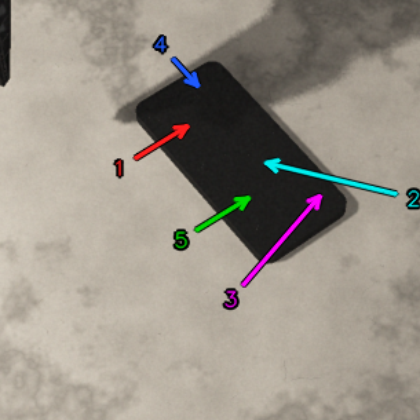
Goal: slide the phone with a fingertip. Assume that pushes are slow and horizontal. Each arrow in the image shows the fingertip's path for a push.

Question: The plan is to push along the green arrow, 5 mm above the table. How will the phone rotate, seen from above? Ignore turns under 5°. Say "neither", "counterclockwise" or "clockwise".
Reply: counterclockwise
